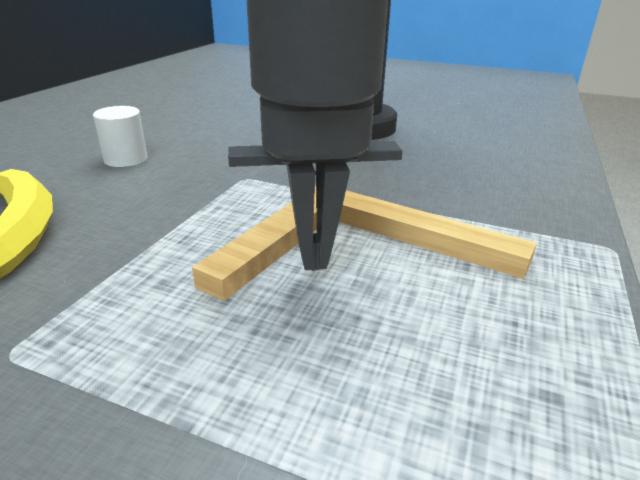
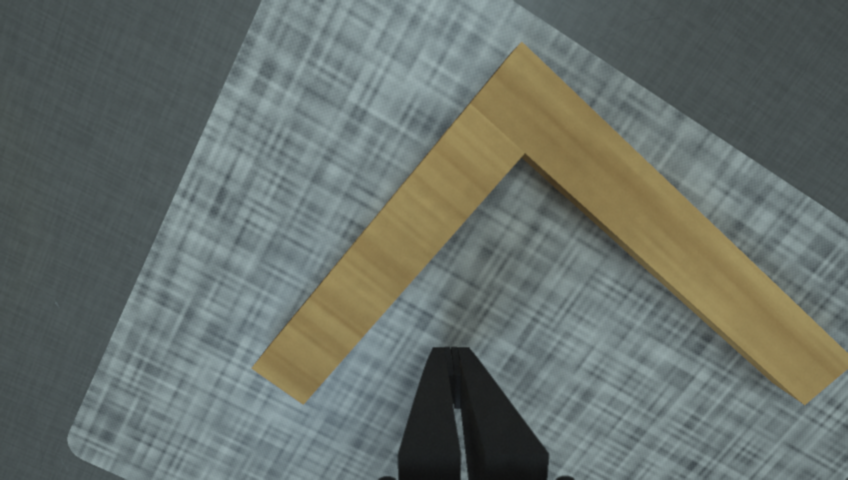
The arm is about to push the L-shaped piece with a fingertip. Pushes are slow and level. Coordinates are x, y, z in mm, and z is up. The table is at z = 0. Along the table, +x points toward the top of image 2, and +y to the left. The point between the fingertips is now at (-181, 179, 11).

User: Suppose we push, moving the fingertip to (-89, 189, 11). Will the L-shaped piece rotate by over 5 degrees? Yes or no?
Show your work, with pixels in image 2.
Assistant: The push goes from (450, 362) to (424, 104).
In image 2, it goes mostly up.
The center of mass is at (545, 247).
The push's line passes left of the center of mass.
Pushing up, left of the center of mass, turns it clockwise.
Answer: Yes

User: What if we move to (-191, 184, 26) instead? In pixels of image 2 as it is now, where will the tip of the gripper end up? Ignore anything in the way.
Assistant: (437, 413)

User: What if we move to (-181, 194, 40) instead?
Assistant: (408, 412)
